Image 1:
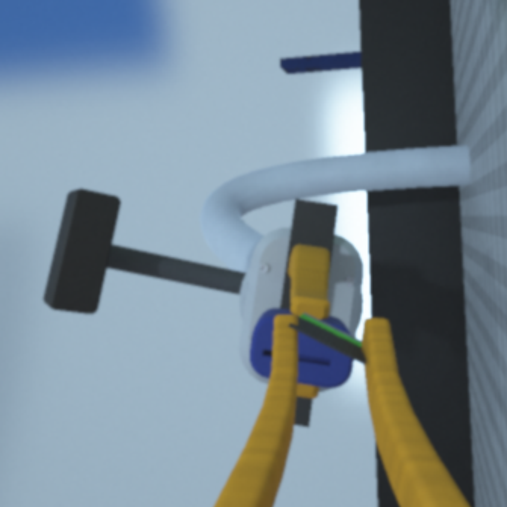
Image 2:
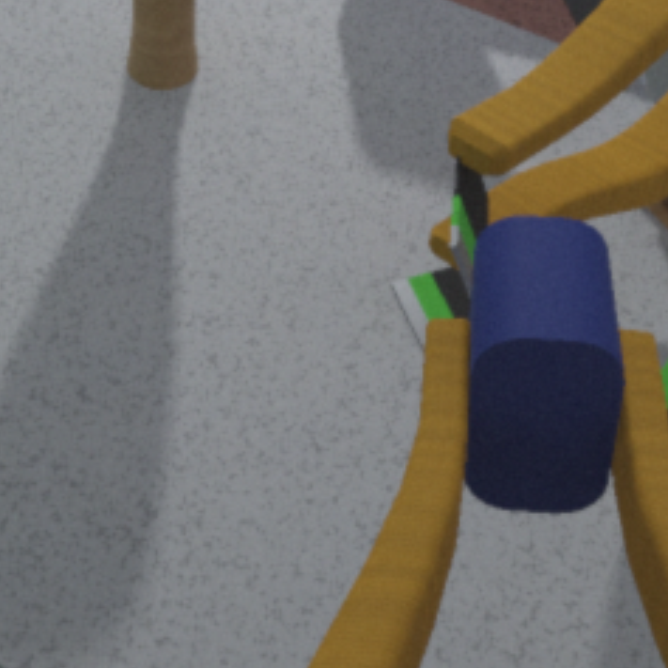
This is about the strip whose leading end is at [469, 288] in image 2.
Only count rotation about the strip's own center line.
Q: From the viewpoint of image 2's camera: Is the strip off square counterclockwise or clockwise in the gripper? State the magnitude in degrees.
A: 23° counterclockwise
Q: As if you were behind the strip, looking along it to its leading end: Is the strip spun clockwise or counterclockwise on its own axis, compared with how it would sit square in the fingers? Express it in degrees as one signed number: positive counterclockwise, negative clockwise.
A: -23
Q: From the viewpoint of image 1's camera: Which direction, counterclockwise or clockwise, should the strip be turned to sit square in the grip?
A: Counterclockwise
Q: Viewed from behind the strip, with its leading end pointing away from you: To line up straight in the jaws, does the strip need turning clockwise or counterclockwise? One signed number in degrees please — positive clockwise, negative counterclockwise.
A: -23
